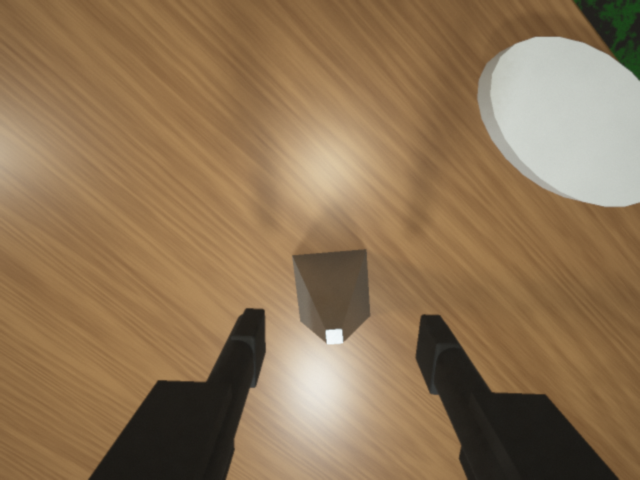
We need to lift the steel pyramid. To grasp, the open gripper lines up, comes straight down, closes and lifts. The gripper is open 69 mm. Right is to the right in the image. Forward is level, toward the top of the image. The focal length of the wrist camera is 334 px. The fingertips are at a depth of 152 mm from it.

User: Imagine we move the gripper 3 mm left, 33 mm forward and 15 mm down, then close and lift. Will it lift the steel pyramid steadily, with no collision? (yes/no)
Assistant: no
